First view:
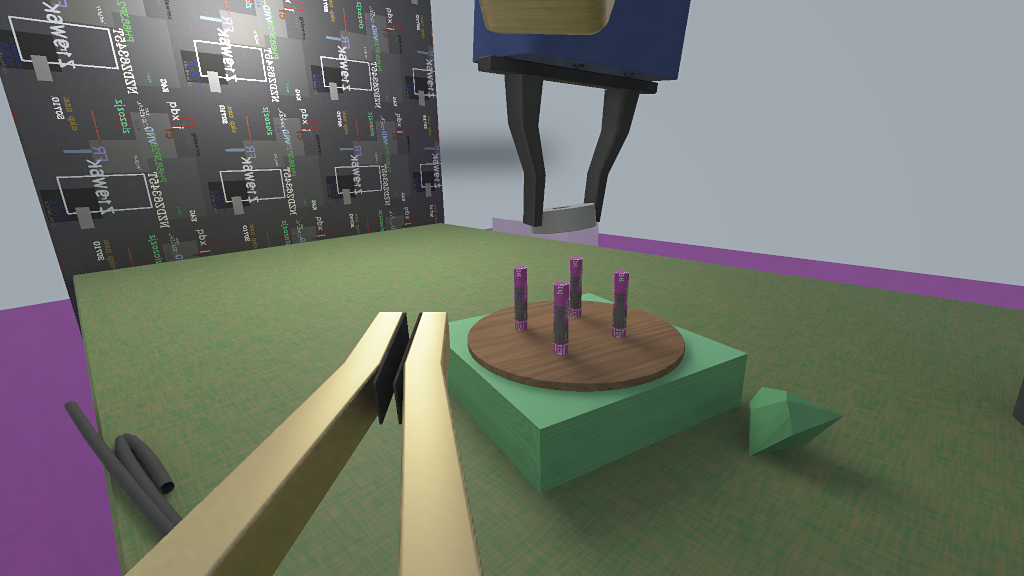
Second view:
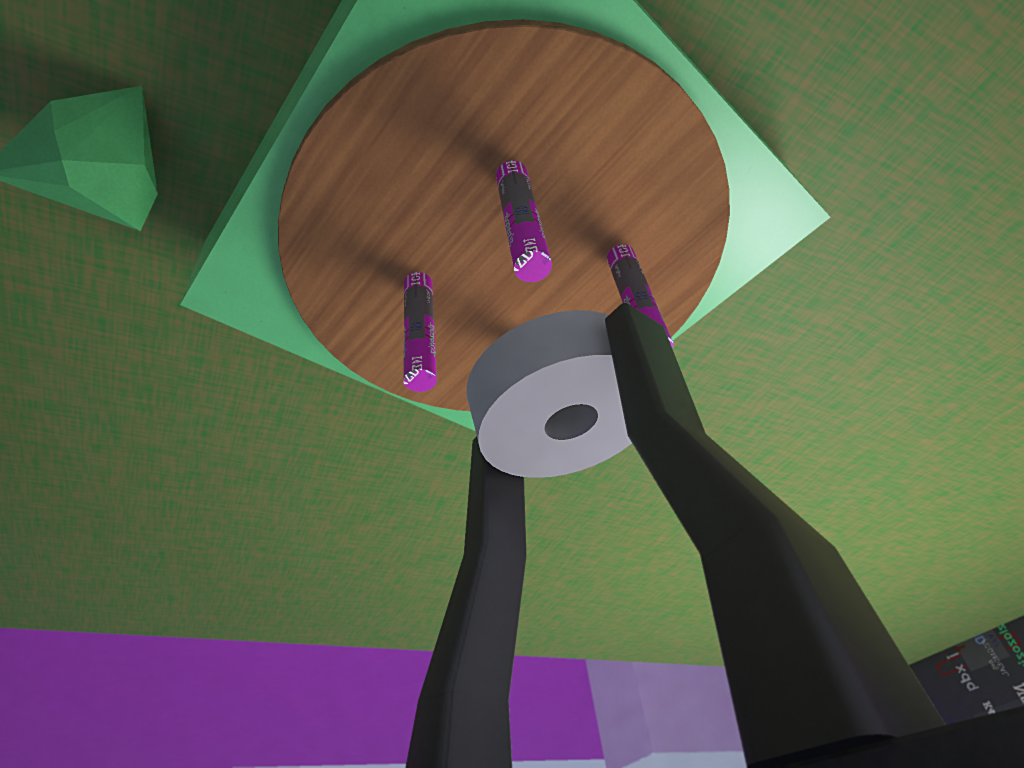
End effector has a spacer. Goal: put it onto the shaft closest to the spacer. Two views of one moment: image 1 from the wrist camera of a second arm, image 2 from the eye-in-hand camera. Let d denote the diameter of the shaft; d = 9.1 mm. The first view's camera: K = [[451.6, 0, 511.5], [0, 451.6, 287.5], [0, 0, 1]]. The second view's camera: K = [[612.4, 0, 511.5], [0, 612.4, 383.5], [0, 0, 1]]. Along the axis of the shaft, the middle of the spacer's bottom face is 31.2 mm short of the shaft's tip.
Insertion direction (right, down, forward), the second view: [-0.12, -0.73, 0.68]

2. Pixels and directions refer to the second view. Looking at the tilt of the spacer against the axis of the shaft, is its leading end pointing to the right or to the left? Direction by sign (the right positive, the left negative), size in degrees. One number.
-7

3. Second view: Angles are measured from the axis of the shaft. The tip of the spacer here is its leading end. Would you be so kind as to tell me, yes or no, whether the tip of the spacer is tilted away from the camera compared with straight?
No

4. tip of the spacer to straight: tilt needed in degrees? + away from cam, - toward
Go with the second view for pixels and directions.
+3°
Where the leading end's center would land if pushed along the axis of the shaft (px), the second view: [533, 285]
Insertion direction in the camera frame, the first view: [0.02, 0.96, 0.28]
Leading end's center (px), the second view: [553, 377]
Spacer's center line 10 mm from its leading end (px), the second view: [567, 413]
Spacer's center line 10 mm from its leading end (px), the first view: [561, 211]
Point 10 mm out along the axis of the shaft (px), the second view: [539, 293]
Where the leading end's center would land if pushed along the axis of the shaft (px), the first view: [563, 280]
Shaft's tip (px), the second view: [532, 266]

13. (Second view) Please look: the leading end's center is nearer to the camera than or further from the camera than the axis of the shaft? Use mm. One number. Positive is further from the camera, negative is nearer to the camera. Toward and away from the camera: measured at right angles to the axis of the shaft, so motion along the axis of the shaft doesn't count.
5.6
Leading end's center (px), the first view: [563, 229]
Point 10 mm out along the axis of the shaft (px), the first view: [561, 266]
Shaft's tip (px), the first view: [561, 283]

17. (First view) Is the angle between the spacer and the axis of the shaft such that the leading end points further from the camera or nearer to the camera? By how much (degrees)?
Nearer, 3 deg
